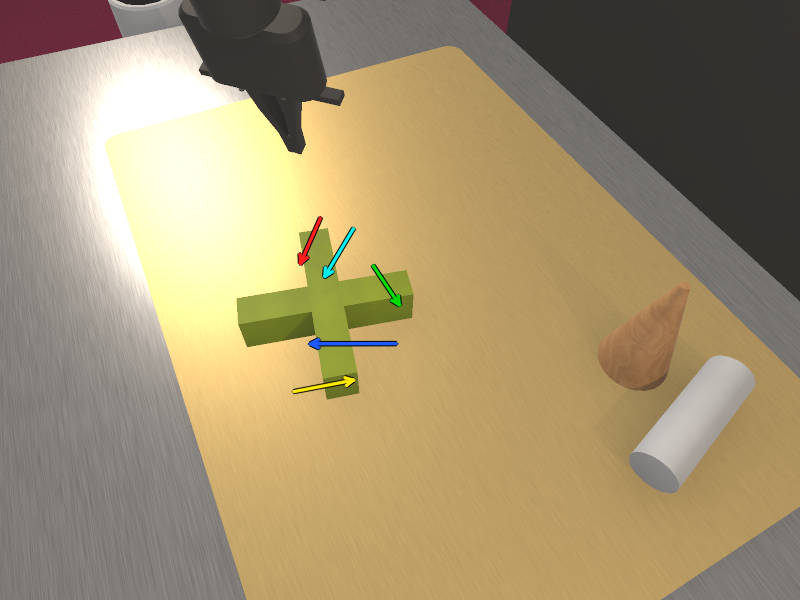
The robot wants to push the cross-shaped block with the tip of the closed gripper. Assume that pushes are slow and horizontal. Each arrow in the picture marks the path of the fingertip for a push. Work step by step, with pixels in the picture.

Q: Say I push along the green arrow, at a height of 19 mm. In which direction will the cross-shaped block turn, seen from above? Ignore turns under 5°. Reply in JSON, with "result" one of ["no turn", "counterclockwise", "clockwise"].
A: Center of mass: [327, 308]
Path: [373, 265] to [399, 304]
Looking along the push, its line passes 50 mm left of the center of mass.
Pushing on the left turns it clockwise.
Answer: {"result": "clockwise"}
